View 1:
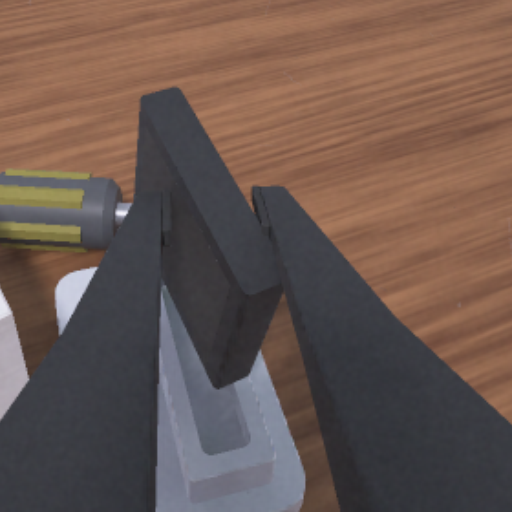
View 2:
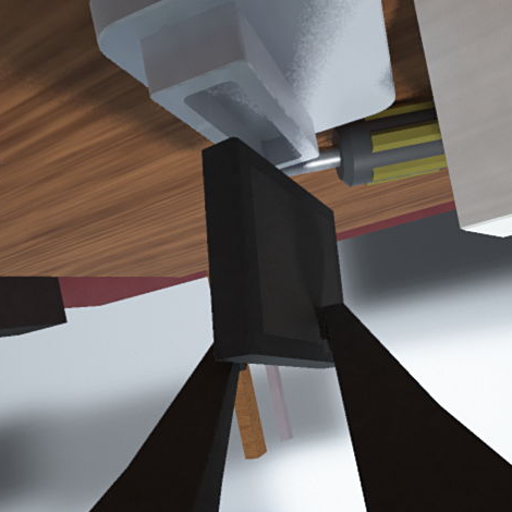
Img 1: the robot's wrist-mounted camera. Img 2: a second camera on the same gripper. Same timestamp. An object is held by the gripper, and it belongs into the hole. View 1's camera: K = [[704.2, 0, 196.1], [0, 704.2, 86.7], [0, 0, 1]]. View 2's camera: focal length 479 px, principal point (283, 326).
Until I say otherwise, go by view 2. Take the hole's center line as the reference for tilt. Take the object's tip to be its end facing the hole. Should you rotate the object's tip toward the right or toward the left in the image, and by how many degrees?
Toward the left, 6°
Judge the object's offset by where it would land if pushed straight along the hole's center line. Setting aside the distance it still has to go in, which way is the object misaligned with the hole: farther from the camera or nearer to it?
Farther
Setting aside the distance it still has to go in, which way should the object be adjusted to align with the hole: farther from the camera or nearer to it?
Nearer
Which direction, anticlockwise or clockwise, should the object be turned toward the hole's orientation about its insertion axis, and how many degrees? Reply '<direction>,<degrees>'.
clockwise,12
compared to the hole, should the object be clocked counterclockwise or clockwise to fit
clockwise
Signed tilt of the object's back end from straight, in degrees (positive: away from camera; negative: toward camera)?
-11°
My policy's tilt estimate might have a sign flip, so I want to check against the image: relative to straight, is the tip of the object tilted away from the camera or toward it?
The tip is tilted away from the camera.
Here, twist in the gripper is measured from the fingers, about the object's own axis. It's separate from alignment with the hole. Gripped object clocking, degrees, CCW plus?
+23°
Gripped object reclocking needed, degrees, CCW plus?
-23°
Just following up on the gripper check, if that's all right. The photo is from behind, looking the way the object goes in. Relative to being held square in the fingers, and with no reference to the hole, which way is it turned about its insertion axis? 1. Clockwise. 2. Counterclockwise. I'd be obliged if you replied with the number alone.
2
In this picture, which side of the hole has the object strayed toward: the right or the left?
It has strayed toward the right.
